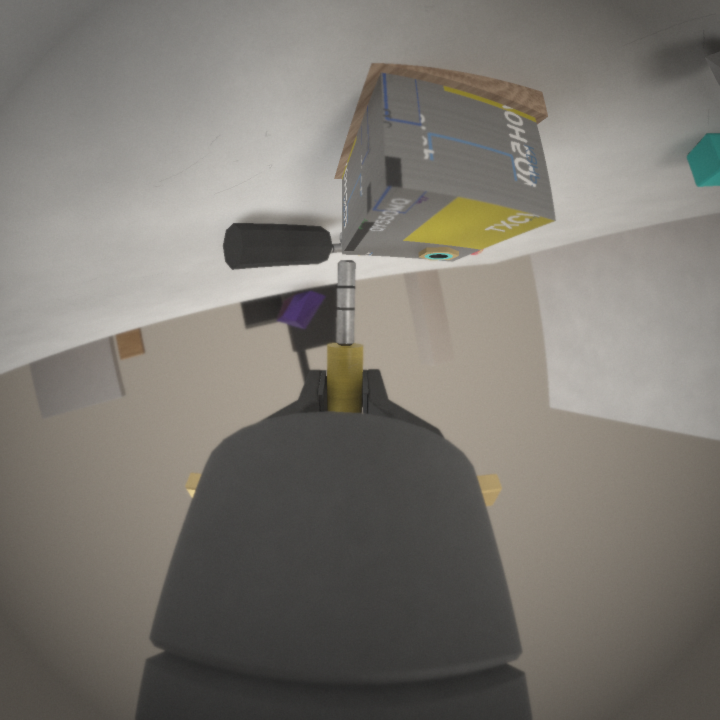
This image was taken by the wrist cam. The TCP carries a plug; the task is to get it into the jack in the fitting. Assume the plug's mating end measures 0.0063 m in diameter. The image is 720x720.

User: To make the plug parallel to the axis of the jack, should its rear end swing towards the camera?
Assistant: yes
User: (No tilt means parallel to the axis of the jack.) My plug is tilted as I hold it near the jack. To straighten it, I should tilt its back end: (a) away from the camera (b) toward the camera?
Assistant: b
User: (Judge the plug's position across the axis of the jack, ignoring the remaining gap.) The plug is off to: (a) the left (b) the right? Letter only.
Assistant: a
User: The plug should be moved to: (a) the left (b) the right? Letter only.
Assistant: b
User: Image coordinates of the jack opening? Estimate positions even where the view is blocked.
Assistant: [438, 256]
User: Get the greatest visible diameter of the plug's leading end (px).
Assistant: 13
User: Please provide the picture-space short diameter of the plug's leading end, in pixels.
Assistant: 1
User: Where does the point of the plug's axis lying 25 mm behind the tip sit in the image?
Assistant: [345, 331]
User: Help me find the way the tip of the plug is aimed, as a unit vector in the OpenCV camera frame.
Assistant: [0.02, -0.98, -0.19]
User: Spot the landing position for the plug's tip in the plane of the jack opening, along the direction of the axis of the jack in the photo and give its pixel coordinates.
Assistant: [346, 256]
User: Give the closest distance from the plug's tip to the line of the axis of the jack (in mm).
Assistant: 32
